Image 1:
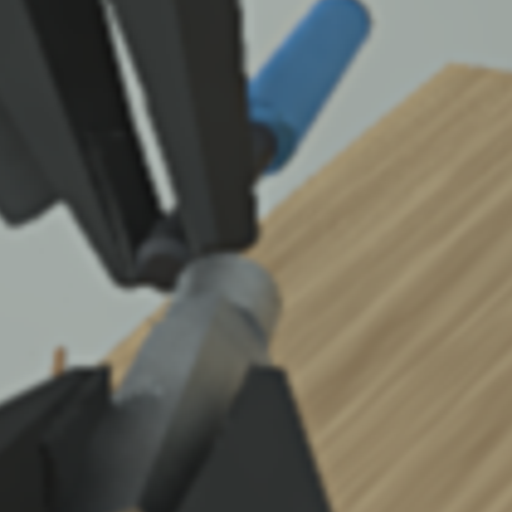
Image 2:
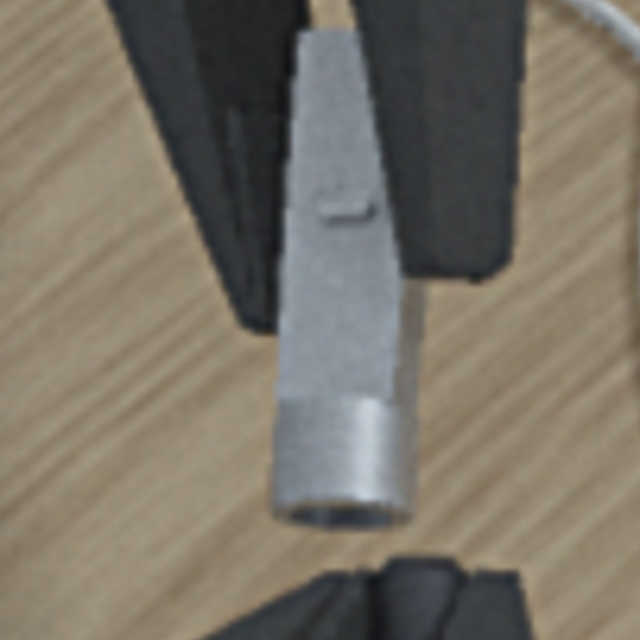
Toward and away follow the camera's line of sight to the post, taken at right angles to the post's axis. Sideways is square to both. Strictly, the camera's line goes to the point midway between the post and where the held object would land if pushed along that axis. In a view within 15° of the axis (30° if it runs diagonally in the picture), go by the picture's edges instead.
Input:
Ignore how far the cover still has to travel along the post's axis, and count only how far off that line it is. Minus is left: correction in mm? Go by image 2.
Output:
10.2 mm

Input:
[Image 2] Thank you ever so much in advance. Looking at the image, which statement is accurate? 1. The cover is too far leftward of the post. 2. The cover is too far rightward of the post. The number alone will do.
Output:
1

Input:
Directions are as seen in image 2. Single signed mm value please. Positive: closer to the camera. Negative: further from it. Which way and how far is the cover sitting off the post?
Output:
-10.0

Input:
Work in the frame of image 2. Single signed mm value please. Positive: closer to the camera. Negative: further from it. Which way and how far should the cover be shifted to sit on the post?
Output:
10.0

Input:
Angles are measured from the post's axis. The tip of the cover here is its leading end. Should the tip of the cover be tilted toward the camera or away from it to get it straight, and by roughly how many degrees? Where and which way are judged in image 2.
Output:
Away from the camera, 5°
